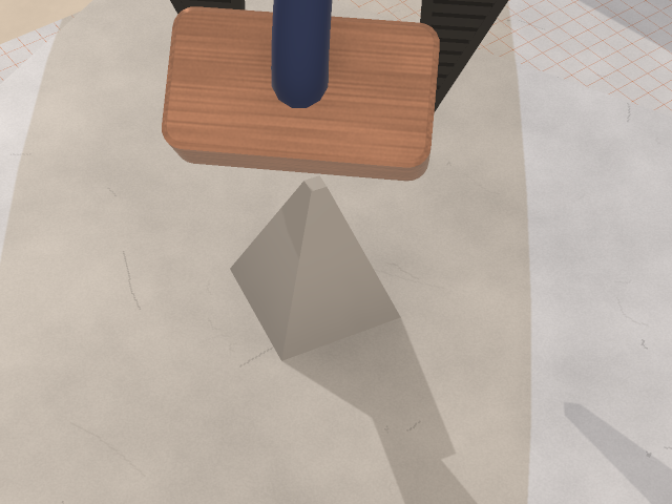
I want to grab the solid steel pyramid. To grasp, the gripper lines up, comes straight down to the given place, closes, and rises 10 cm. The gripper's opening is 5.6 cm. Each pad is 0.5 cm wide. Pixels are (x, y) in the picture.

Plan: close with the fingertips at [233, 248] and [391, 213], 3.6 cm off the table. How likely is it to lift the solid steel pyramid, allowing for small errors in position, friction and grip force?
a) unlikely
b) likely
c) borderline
c
